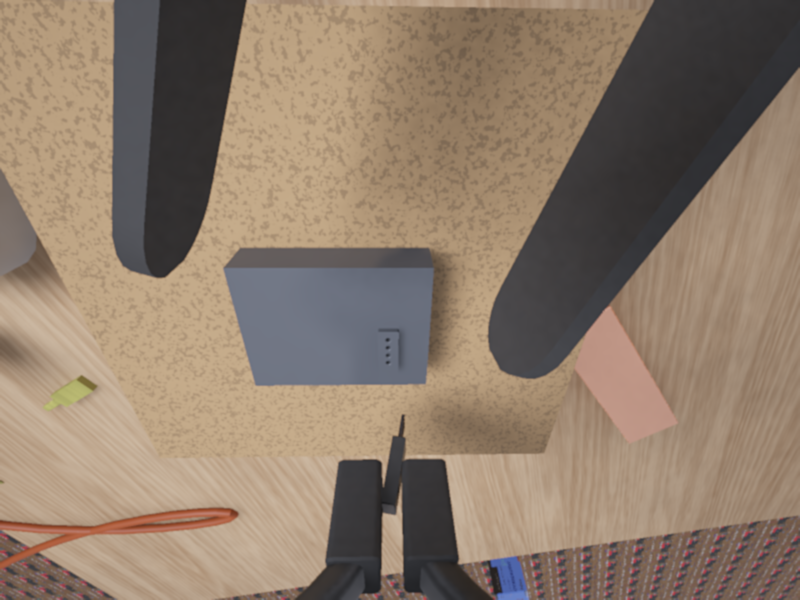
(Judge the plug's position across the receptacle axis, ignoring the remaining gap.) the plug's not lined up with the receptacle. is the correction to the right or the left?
to the left
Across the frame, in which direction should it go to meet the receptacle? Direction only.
left
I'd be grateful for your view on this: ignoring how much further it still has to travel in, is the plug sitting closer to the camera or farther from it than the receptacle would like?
farther
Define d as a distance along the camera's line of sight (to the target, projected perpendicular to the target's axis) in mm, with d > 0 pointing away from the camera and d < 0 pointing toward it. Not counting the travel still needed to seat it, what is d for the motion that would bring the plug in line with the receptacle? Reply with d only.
-22
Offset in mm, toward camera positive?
-22 mm
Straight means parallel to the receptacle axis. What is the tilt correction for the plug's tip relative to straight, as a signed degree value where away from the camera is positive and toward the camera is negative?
+17°
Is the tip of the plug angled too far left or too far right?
Too far right
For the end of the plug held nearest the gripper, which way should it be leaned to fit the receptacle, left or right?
right
